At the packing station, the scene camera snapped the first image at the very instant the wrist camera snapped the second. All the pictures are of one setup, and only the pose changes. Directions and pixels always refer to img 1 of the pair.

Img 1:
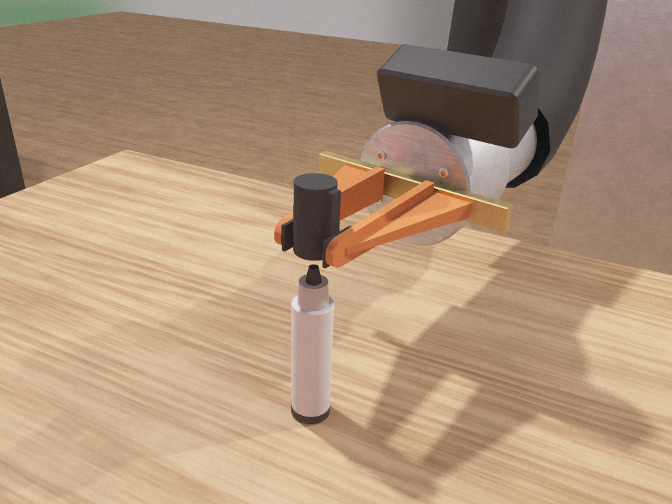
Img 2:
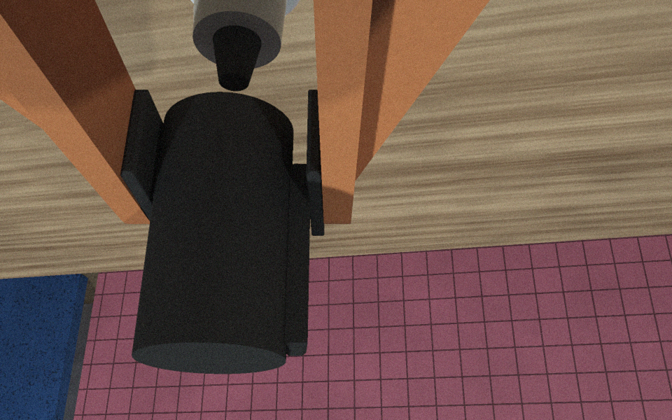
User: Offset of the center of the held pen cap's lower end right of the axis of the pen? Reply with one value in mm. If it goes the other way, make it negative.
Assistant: 0.0

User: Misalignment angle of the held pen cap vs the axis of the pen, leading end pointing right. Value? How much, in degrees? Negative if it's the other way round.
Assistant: 0

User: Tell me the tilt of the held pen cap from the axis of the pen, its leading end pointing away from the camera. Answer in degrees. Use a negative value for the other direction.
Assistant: 0

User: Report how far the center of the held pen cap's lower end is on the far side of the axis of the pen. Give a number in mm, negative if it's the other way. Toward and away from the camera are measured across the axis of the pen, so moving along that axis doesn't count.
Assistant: 0.0

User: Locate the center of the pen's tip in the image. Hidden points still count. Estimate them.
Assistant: x=313, y=266

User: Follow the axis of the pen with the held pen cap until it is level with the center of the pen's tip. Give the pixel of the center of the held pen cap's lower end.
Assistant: x=313, y=266

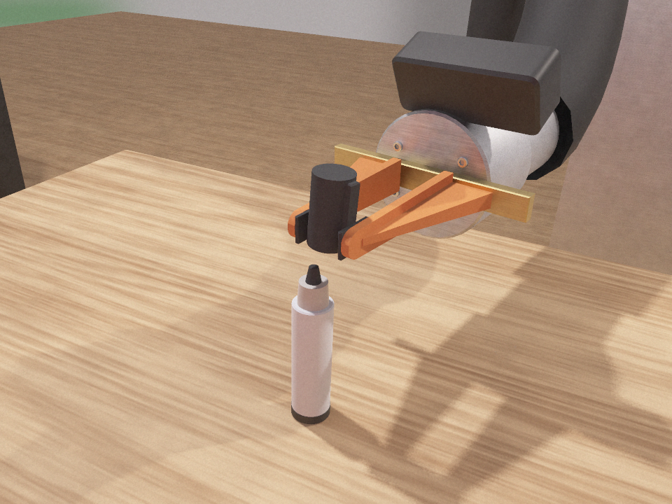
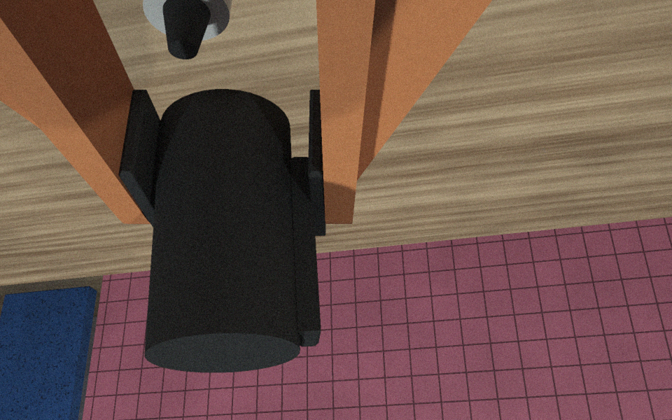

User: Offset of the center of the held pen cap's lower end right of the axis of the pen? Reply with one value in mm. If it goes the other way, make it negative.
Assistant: 5.3

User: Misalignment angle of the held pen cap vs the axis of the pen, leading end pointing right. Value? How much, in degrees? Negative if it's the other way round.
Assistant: -3

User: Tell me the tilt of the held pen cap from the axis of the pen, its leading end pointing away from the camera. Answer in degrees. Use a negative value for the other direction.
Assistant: 1

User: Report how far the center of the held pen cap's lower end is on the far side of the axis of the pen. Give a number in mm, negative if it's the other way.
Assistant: -4.1

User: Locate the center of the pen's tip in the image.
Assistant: x=313, y=266

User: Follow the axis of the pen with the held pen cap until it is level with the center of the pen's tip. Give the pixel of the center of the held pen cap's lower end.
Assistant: x=326, y=272

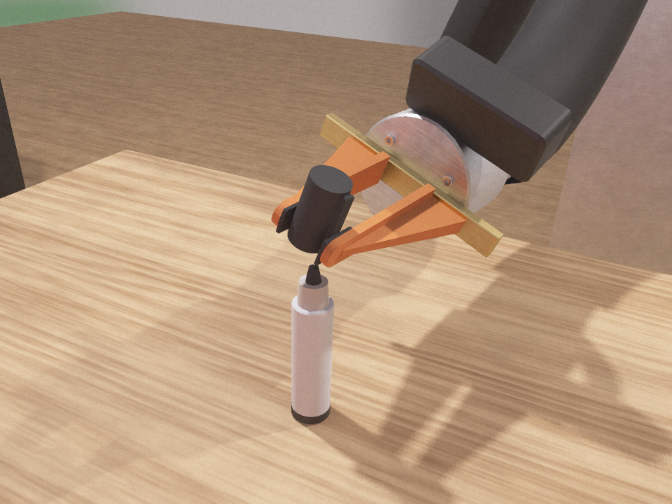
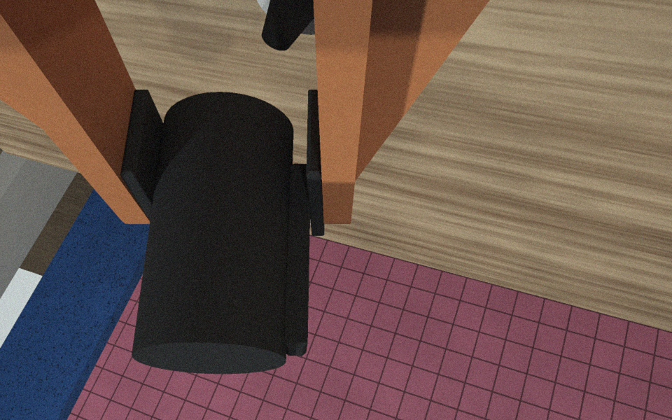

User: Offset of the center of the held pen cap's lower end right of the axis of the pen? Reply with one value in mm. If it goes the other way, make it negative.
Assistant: -2.7

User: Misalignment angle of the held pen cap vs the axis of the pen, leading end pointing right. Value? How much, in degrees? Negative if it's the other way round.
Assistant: -16

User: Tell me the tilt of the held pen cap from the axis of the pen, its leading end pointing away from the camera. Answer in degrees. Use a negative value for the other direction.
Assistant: 12

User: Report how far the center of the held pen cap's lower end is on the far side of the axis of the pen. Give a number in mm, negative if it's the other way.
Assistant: -1.5

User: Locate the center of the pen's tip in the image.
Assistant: x=313, y=266

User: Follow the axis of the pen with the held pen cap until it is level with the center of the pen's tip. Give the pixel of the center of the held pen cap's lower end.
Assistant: x=307, y=268

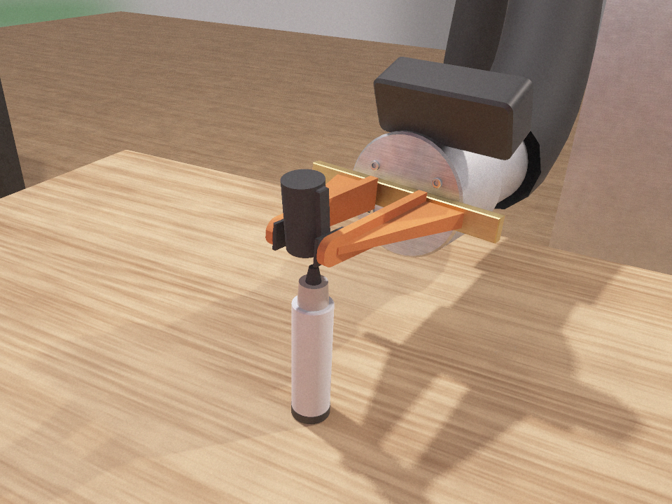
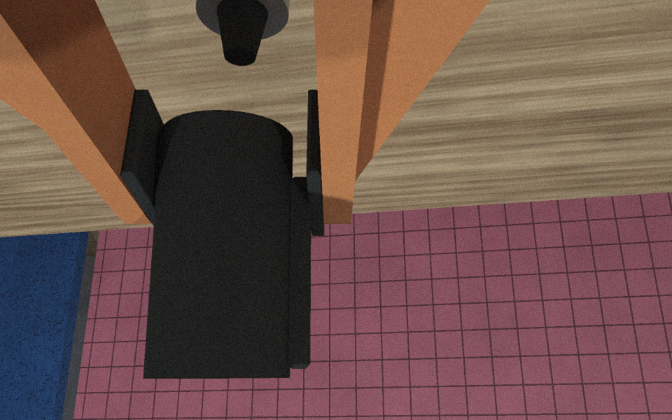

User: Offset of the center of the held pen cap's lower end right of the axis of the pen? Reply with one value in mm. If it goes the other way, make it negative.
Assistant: -2.9

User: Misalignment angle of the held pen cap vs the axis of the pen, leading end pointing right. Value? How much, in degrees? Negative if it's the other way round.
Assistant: 4

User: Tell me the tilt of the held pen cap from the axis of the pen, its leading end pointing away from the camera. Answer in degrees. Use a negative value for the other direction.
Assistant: 5

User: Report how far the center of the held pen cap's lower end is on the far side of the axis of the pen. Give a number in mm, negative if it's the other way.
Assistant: -1.4

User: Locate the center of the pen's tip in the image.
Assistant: x=313, y=266

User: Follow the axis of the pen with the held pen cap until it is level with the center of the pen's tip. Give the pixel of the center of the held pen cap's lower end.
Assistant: x=306, y=268

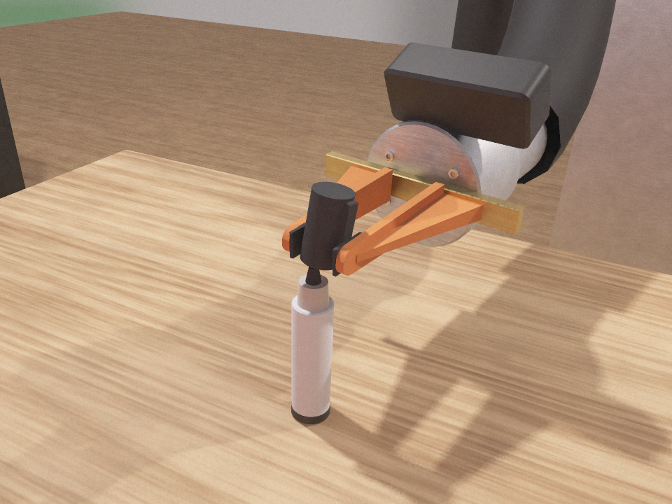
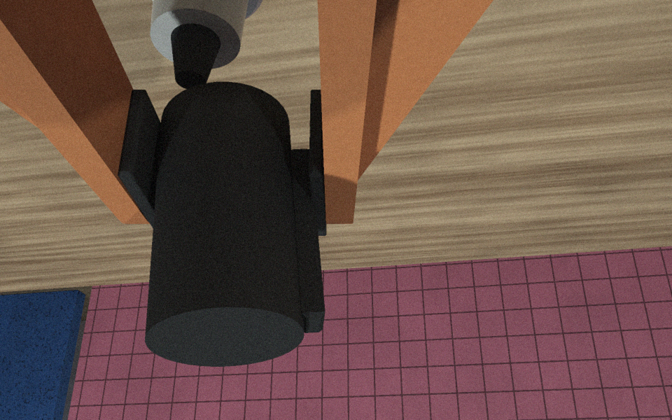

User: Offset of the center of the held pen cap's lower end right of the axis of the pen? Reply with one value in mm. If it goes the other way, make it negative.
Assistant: 2.6

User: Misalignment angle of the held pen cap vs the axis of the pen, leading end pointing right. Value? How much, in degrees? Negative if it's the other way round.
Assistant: -8

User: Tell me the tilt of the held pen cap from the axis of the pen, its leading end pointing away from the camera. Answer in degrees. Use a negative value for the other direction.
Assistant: -2

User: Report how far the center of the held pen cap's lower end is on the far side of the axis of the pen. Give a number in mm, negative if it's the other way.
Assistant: -4.6

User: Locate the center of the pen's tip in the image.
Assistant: x=313, y=266

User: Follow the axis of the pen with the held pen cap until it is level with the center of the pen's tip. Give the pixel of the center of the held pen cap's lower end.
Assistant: x=320, y=272

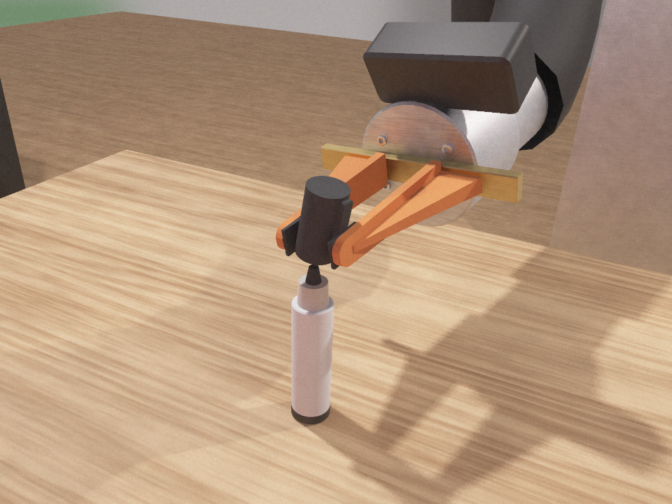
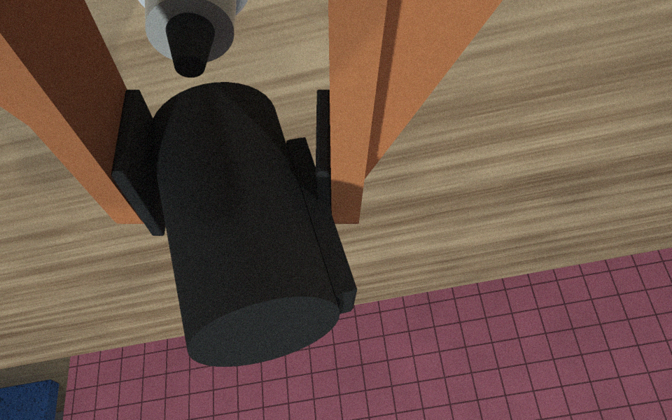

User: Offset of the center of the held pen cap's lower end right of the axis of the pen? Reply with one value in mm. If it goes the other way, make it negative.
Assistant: 0.6

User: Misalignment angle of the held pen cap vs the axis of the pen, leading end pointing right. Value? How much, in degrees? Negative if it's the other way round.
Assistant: -8

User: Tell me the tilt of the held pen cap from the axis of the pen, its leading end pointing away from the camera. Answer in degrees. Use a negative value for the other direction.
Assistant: 7

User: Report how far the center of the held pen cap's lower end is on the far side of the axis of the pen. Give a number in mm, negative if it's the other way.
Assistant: -3.8

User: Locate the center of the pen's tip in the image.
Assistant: x=313, y=266

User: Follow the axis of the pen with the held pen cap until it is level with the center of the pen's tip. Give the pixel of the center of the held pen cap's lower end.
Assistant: x=315, y=271
